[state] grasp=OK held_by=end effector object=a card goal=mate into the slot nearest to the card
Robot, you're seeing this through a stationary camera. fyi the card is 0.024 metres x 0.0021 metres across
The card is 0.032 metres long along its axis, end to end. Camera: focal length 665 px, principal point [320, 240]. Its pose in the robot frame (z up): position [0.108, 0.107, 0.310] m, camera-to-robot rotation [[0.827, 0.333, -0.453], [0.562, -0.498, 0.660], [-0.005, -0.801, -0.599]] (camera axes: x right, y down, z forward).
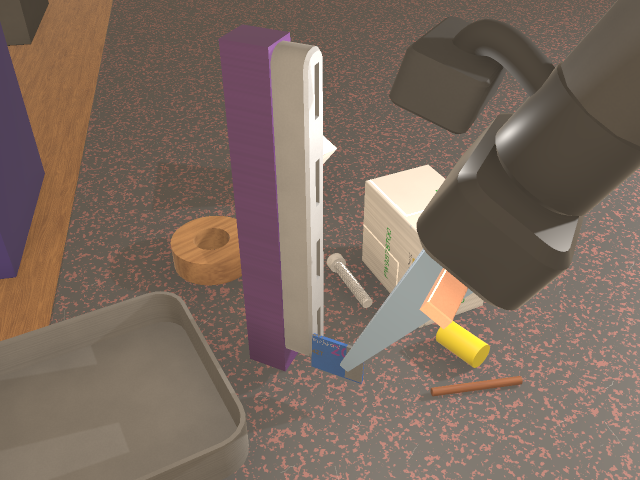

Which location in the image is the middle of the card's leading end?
[312, 349]
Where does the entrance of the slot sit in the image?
[318, 325]
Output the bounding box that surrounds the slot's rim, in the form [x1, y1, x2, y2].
[317, 306, 320, 343]
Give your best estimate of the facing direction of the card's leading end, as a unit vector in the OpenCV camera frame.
[-0.90, -0.25, 0.35]
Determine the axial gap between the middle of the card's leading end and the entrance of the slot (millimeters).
1.2
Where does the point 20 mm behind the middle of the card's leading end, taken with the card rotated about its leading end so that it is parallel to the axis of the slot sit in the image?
[344, 360]
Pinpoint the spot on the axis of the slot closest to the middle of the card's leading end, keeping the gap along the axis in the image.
[320, 325]
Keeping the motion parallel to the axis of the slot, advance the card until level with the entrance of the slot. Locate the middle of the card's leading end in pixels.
[310, 349]
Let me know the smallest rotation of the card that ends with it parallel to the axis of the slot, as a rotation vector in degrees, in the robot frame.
[0, 0, 0]
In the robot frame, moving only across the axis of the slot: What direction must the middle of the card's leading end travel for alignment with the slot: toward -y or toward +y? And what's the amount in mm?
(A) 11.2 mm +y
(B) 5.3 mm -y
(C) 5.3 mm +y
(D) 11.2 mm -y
A
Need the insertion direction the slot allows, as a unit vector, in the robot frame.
[-0.99, -0.15, 0.00]
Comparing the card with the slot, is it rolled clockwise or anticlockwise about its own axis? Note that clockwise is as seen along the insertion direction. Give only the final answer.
Clockwise
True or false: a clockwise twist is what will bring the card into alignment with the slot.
False
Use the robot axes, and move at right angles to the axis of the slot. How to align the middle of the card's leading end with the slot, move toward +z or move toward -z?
+z
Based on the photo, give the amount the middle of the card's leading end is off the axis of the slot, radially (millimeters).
14.8
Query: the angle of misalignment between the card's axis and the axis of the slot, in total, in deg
0.0
